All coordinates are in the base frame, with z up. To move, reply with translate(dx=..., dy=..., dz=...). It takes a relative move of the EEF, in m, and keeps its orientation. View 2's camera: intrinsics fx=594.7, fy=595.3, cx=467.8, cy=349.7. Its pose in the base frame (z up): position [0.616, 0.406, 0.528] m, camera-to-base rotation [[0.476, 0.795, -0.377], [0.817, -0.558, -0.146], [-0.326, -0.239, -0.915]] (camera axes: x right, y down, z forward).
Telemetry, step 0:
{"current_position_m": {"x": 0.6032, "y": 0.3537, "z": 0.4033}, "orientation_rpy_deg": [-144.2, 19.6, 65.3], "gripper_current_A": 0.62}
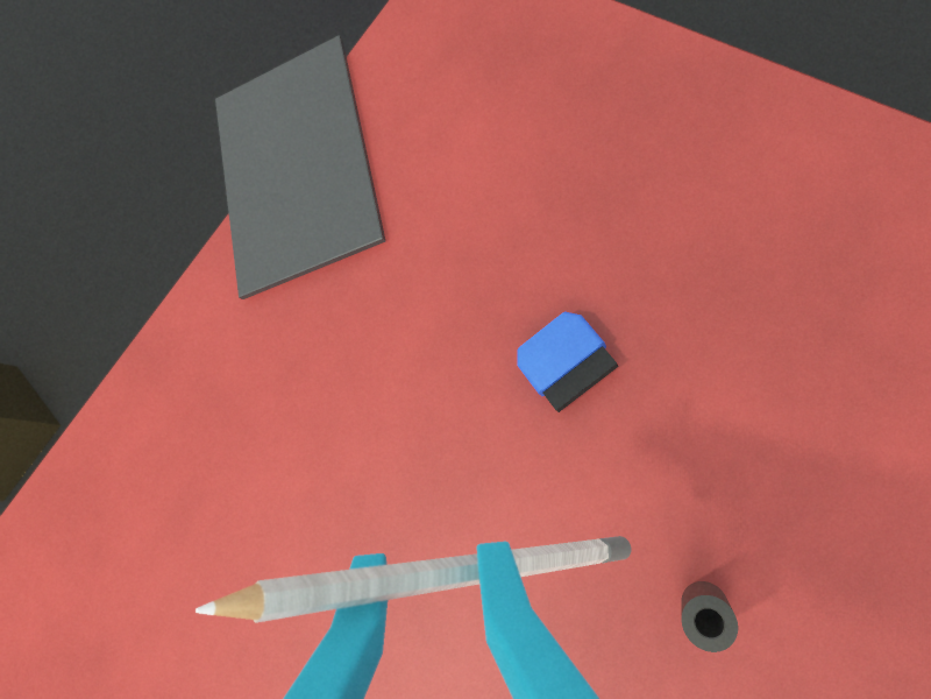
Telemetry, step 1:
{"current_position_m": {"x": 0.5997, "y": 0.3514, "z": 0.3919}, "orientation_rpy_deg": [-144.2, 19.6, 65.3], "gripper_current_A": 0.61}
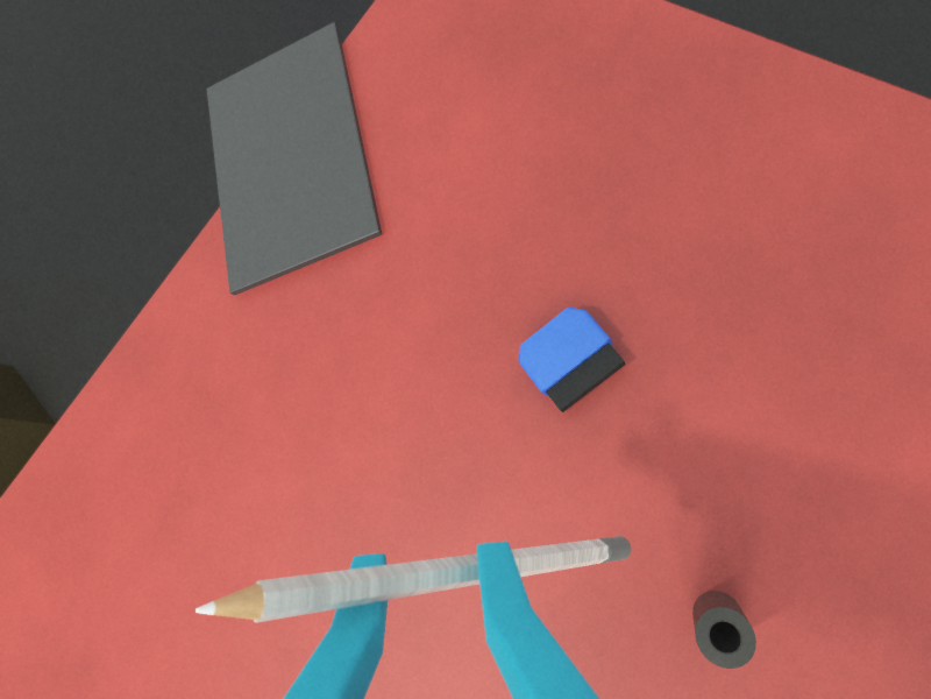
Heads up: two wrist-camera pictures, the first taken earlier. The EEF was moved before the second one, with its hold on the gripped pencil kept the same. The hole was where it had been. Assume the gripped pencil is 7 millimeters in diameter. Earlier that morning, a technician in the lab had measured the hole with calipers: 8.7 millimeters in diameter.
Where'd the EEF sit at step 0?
{"x": 0.6032, "y": 0.3537, "z": 0.4033}
